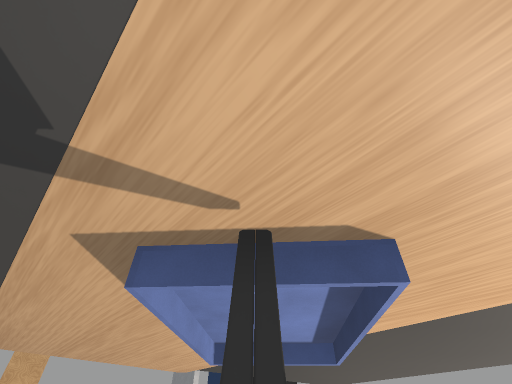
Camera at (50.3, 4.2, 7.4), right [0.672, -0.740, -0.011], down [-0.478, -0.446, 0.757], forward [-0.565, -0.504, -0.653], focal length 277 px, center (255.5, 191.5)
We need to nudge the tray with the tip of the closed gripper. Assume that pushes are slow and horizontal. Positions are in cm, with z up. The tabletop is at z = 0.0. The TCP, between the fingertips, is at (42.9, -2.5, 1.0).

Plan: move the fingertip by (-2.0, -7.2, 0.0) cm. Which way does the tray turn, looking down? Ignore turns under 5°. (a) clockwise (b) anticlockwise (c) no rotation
a

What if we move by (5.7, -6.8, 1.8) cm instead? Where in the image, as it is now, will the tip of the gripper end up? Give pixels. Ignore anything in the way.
(482, 277)
